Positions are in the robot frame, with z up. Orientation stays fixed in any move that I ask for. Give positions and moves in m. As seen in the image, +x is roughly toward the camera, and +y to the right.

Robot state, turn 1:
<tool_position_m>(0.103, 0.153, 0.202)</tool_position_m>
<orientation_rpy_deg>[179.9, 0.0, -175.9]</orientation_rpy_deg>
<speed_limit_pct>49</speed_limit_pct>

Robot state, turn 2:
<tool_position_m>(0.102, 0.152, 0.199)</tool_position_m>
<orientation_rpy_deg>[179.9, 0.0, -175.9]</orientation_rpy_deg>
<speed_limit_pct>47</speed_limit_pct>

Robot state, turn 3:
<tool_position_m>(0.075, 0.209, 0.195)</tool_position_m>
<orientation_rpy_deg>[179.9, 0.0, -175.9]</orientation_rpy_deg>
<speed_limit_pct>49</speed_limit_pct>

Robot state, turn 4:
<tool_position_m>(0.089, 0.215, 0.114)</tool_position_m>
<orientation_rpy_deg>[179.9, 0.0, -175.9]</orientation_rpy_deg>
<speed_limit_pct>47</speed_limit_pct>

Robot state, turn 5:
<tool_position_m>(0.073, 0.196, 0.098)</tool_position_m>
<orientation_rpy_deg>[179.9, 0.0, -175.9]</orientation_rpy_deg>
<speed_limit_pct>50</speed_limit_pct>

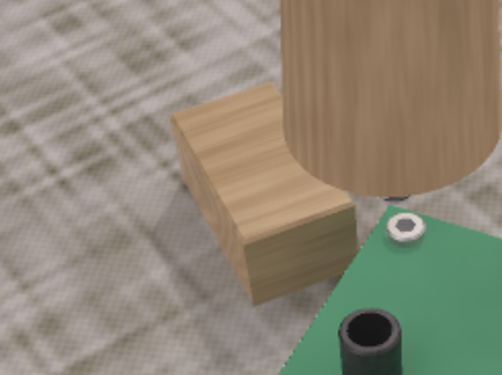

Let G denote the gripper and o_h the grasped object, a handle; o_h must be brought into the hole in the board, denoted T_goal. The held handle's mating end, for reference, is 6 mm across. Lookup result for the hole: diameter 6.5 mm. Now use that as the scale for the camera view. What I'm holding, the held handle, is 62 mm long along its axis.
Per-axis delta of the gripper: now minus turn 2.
(-0.029, 0.044, -0.101)
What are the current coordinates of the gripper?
(0.073, 0.196, 0.098)
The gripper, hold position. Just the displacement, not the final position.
(0.000, 0.000, 0.000)
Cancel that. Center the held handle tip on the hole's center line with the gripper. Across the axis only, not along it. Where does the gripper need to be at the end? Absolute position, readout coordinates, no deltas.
(0.074, 0.192, 0.098)
